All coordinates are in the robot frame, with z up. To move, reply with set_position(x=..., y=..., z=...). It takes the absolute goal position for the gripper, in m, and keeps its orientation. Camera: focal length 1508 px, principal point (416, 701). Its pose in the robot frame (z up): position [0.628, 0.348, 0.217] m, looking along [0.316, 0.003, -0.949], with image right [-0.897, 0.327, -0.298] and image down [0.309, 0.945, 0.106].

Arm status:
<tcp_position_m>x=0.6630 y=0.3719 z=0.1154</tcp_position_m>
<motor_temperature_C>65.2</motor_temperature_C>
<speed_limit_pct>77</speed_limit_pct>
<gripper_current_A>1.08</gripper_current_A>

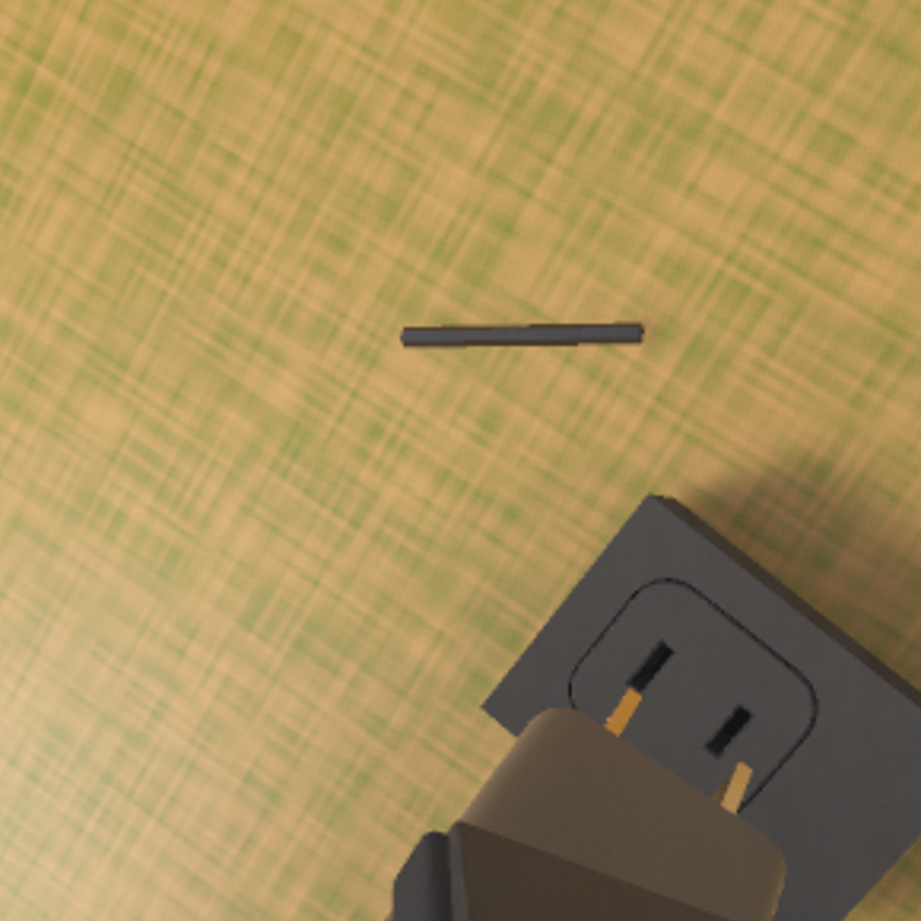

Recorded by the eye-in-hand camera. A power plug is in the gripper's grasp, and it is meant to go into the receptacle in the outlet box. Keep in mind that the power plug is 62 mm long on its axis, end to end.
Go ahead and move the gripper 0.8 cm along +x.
set_position(x=0.6710, y=0.3719, z=0.1154)
